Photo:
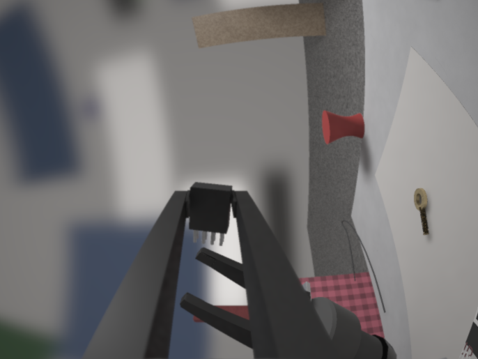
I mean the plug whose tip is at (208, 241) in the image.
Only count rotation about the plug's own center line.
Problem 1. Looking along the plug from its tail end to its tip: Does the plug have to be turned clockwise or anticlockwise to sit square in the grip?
Anticlockwise
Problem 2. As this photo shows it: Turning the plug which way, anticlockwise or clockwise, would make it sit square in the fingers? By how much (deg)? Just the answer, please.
Anticlockwise, 11 deg
